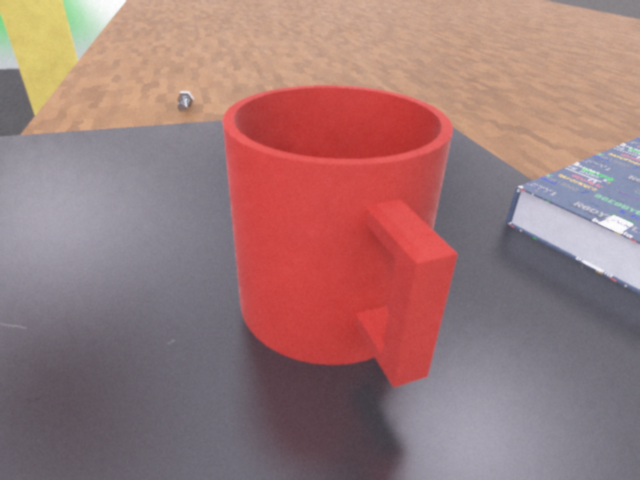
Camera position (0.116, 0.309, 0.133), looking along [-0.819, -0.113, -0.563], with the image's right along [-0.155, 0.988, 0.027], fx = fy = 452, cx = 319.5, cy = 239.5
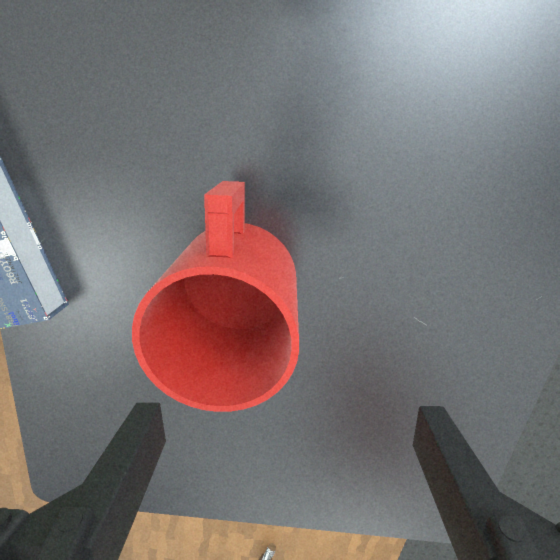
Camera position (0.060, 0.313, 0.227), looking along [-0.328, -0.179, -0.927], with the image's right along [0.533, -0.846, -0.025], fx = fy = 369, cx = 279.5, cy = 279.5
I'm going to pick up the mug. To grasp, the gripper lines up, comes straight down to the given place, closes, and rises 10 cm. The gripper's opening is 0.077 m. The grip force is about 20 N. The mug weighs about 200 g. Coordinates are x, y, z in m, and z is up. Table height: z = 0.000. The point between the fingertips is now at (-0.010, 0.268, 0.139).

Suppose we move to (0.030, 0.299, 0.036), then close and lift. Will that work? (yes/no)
yes

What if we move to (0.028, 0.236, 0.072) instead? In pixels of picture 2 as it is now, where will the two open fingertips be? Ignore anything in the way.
(308, 291) and (478, 292)

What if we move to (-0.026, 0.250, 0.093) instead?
(218, 389) and (391, 391)
